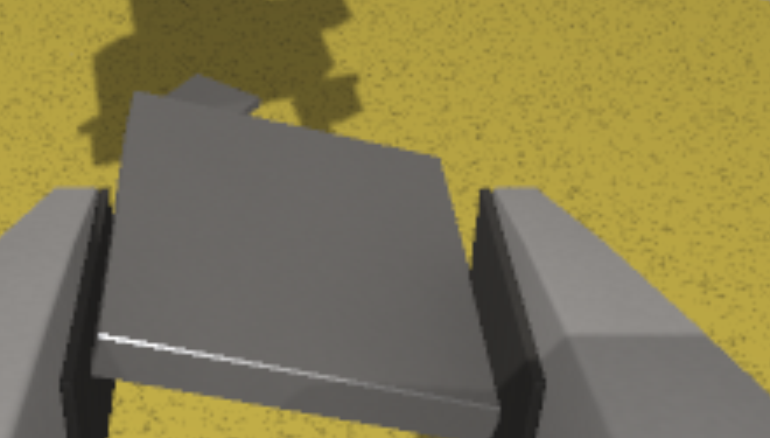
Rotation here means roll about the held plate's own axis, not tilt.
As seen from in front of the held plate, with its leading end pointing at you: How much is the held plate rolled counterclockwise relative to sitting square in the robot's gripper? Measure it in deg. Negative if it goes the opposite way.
15
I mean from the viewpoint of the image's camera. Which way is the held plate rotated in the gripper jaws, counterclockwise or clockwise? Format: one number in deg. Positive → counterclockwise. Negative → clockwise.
-15
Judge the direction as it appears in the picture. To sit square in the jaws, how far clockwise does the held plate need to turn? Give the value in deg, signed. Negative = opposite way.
-15
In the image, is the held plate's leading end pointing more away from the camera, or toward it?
Away
